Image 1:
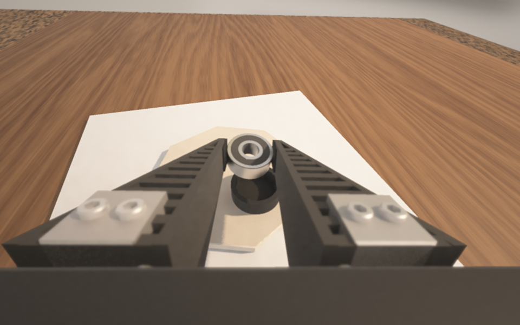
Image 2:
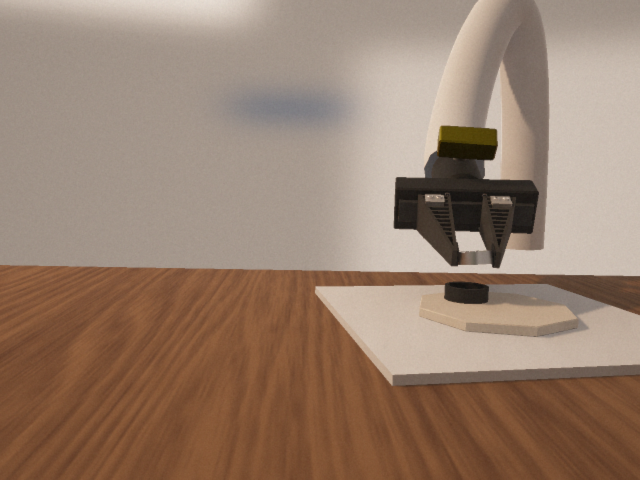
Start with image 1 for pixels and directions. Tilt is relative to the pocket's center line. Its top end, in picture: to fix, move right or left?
left
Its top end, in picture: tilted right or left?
right
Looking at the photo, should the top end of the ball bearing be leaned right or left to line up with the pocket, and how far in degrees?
Left, 5°
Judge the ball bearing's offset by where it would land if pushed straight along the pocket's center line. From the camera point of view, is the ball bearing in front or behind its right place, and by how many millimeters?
Behind, 2.9 mm
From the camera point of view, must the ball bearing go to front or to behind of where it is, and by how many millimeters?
To front, 2.9 mm
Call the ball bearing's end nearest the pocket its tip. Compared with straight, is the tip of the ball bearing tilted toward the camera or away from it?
The tip is tilted 7° away from the camera.
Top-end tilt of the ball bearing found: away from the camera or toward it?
The top end is tilted 7° toward the camera.
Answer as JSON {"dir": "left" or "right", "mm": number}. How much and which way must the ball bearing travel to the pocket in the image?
{"dir": "right", "mm": 5.7}
